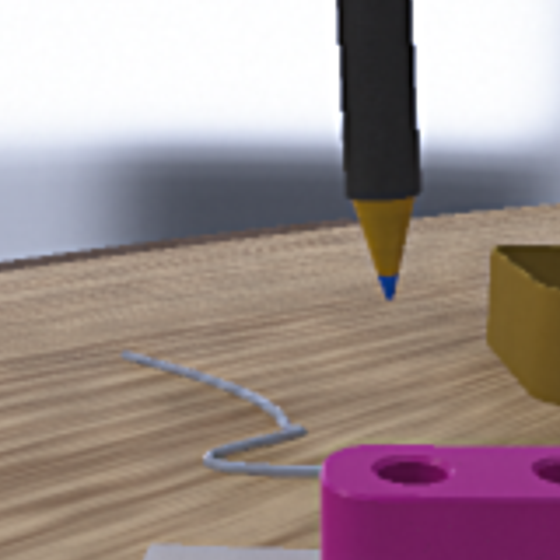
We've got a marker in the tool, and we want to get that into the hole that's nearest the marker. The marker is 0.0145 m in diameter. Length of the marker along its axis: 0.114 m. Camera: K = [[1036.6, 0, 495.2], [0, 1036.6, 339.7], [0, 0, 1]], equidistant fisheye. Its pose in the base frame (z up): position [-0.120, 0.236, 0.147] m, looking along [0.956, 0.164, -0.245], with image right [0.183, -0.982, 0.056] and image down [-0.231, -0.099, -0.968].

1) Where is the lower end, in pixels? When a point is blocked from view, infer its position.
(389, 299)

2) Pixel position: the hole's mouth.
(412, 468)

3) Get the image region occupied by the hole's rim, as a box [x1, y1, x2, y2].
[378, 456, 448, 482]

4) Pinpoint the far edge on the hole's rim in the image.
(412, 456)

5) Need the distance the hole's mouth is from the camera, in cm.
21.9 cm

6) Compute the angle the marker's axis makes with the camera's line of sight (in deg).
73.0

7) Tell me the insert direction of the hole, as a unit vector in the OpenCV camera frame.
[-0.06, 0.97, 0.24]

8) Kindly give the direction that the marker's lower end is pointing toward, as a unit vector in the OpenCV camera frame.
[0.03, 0.94, 0.34]

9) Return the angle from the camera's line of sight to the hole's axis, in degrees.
68.5

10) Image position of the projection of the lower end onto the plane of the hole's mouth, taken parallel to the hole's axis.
(384, 479)

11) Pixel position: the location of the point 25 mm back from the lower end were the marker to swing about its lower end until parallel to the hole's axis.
(394, 170)

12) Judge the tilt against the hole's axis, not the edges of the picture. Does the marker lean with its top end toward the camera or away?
toward

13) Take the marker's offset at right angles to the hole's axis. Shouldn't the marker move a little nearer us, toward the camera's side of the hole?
No

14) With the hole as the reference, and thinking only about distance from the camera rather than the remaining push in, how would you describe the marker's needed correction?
Further from the camera

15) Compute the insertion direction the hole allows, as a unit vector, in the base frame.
[0.00, 0.00, -1.00]

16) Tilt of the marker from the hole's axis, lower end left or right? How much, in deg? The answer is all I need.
5.1° right

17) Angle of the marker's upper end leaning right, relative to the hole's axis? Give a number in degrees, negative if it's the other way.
-5.1

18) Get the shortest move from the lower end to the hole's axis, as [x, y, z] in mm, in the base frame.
[7.7, -4.0, 0.0]

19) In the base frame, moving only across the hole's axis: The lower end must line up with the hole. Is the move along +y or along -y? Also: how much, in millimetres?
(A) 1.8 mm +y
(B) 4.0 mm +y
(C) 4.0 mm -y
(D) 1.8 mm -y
C

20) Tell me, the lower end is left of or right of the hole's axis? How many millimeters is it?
5.8 mm left

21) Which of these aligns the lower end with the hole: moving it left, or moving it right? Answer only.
right

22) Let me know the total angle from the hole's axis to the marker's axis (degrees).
7.2
